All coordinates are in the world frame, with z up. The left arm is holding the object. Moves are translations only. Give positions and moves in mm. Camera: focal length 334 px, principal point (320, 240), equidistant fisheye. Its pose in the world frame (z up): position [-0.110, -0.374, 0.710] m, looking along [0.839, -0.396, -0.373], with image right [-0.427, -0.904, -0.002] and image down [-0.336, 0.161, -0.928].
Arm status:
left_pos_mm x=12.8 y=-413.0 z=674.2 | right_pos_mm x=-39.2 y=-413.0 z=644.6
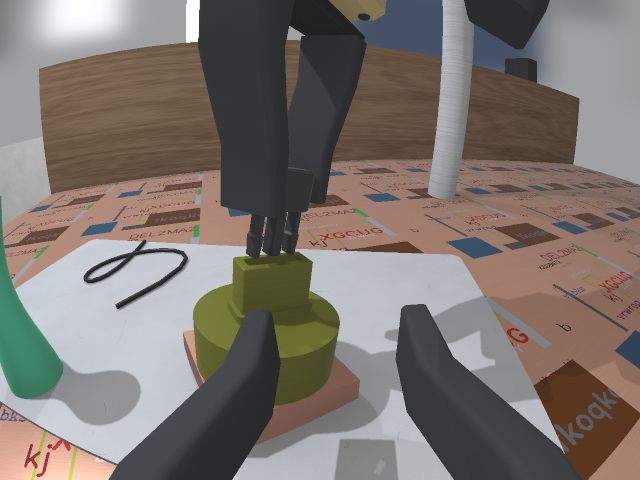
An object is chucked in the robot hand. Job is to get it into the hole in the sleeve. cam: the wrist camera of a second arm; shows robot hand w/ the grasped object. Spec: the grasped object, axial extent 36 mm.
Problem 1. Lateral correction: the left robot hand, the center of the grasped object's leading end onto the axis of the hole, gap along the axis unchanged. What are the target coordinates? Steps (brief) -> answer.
Now at x=12.8 y=-413.0 z=674.2
Move by x=-3.4 y=-0.1 z=0.0
x: 12.8 - 3.4 = 9.4
y: -413.0 - 0.1 = -413.1
z: 674.2 + 0.0 = 674.2
So: x=9.4 y=-413.1 z=674.2
